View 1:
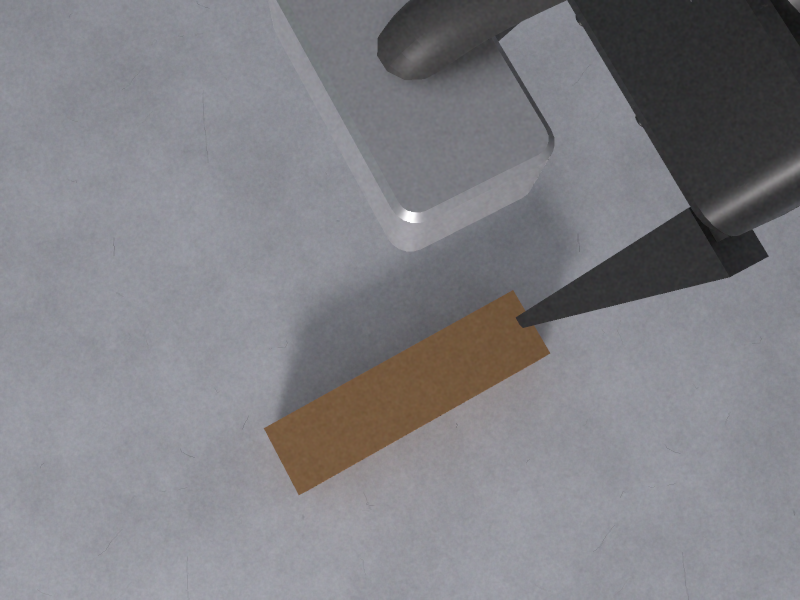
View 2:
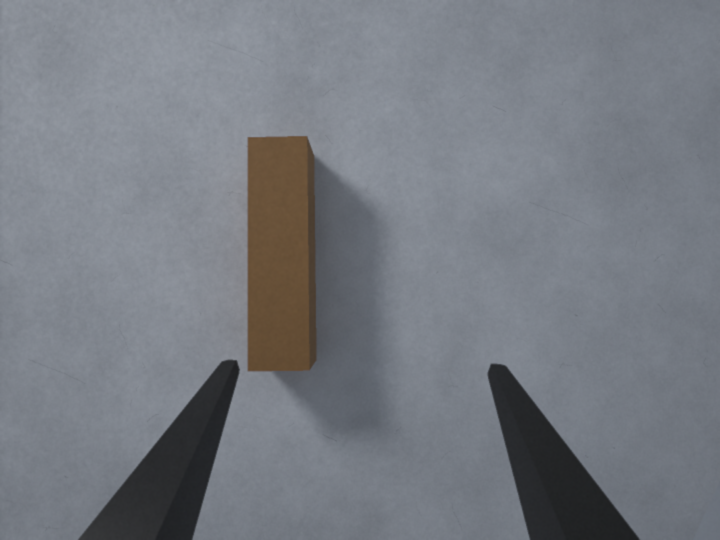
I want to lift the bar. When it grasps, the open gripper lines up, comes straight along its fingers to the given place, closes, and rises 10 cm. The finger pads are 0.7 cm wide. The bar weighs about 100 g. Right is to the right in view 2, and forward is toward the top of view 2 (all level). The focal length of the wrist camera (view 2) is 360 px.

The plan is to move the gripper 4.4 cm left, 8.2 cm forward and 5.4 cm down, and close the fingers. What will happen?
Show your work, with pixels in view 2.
Open fingertips: (193, 181) and (363, 182)
Their height above the table: 3.7 cm
Way in: clear.
Between the pads: nothing. They close 0.8 cm short of it.
Answer: The fingers miss it, and close on air.

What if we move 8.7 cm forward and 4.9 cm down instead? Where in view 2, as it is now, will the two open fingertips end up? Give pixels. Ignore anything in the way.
(275, 168) and (451, 169)

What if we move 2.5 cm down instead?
(259, 352) and (468, 355)

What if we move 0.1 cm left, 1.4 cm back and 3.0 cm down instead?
(258, 383) and (462, 386)

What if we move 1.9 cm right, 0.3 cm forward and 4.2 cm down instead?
(310, 339) and (499, 341)

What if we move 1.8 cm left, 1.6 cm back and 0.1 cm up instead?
(184, 411) and (438, 415)

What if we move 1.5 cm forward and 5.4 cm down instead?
(276, 313) and (451, 315)

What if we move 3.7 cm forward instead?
(240, 261) and (486, 264)

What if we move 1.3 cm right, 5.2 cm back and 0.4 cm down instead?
(276, 511) and (526, 516)
